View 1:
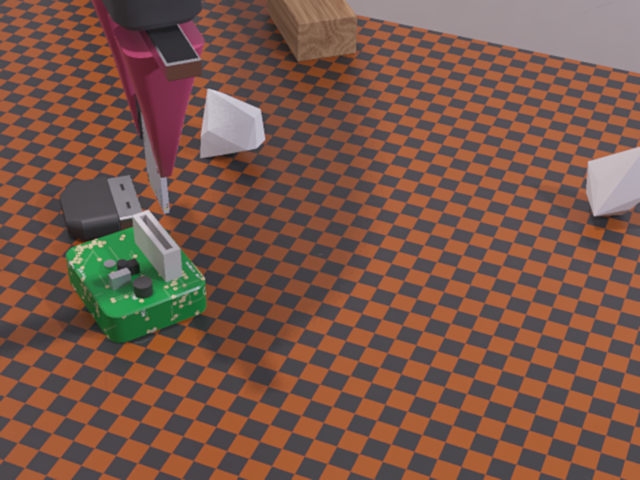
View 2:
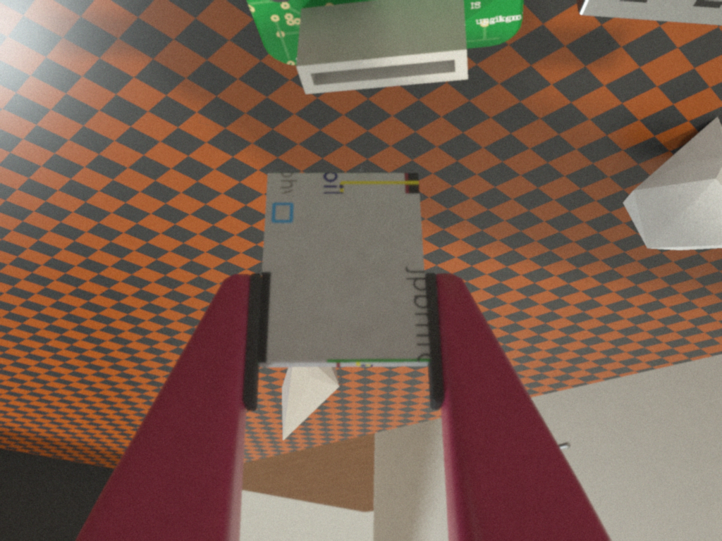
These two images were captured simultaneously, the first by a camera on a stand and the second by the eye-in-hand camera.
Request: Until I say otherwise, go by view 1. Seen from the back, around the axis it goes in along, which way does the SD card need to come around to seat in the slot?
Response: Counterclockwise
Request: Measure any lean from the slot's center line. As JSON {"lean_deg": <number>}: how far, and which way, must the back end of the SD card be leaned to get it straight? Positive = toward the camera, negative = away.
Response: {"lean_deg": 2.1}
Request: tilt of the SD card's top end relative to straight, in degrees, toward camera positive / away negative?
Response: -2.1°
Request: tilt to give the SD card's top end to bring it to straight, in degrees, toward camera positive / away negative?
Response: +2.1°
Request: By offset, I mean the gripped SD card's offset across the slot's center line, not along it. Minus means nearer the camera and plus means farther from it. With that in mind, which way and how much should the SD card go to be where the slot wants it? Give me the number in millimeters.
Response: +5.7 mm
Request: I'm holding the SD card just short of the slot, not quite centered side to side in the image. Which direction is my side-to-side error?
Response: Rightward.
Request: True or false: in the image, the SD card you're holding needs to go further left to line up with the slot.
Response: True
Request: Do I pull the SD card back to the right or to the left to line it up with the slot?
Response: left
